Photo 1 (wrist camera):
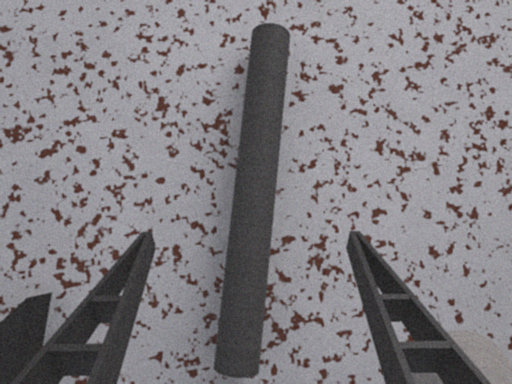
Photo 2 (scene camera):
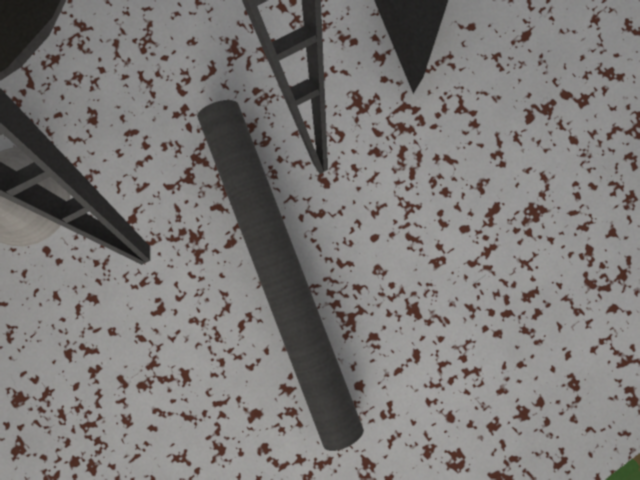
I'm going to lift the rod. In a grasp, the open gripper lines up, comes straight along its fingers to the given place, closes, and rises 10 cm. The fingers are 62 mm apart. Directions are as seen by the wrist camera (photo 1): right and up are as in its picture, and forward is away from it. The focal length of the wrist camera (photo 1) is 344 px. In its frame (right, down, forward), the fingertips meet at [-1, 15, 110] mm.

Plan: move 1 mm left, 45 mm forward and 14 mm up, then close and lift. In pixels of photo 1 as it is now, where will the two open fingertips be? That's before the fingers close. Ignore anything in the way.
[181, 194] and [319, 194]

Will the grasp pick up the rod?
No

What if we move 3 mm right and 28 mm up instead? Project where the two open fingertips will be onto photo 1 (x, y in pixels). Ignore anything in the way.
[163, 152] and [357, 152]
